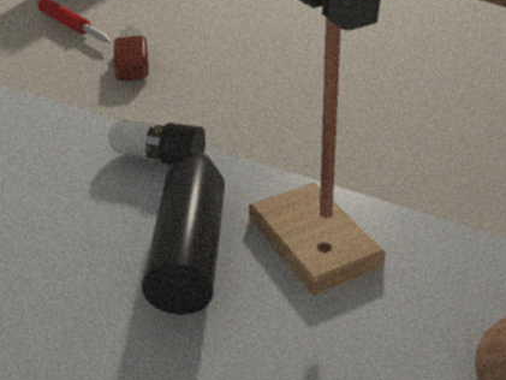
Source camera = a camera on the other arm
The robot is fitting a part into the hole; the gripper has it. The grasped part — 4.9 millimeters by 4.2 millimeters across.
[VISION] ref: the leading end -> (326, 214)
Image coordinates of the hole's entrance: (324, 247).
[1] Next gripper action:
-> It's lined up and straight, so guide it straight in.
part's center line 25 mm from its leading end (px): (328, 153)
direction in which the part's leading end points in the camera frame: [0.06, 0.81, 0.58]
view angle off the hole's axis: 48°
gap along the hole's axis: 15 mm
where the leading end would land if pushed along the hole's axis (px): (324, 247)
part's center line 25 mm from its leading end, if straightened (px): (328, 152)
